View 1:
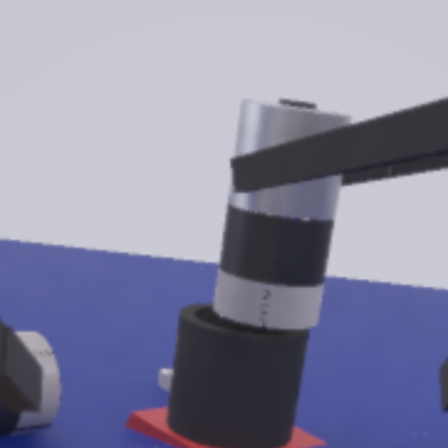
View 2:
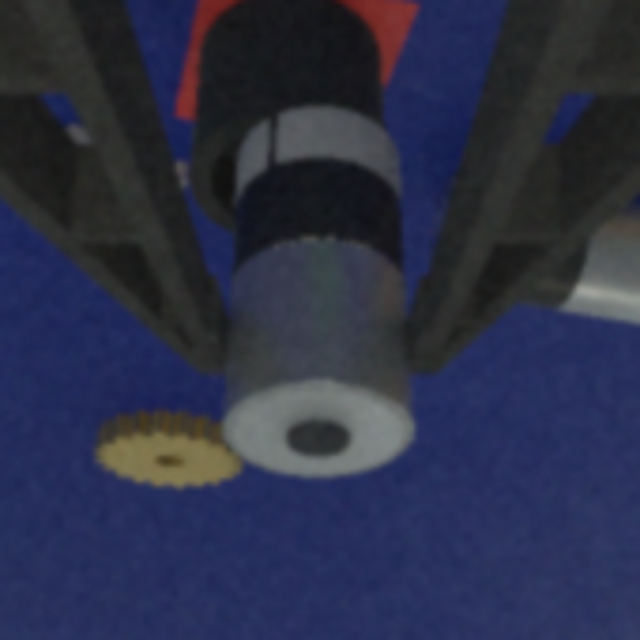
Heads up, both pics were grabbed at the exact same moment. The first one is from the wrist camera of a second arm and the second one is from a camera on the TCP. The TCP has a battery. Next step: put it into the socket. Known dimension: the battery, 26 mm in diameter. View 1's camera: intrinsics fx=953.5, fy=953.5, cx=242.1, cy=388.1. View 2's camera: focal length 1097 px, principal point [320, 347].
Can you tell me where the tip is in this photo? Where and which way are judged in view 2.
[318, 164]

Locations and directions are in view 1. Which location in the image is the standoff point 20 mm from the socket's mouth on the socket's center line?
[256, 242]

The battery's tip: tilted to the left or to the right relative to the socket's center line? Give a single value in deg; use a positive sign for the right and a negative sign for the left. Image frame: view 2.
0

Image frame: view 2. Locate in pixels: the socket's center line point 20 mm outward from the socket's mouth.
[286, 277]

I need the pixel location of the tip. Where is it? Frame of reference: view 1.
[265, 315]

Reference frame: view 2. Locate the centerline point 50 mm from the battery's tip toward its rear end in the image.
[318, 434]

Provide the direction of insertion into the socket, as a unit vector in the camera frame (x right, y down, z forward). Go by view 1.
[-0.14, 0.94, 0.30]

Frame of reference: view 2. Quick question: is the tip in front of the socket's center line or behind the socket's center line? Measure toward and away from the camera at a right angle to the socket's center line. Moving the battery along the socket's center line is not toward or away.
in front

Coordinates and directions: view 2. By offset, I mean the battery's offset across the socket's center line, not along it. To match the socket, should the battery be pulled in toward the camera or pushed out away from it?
Pushed out

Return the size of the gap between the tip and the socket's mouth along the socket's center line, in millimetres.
3.9 mm

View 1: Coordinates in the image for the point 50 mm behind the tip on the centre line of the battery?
[297, 106]

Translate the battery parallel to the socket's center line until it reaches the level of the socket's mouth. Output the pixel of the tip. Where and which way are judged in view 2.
[318, 146]

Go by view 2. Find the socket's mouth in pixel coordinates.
[288, 184]

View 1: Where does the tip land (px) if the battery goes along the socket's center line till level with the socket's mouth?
[262, 331]

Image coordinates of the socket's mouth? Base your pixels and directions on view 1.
[245, 319]

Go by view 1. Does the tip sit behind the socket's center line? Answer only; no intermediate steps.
no

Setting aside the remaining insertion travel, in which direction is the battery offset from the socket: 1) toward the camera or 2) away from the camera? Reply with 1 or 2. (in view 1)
1
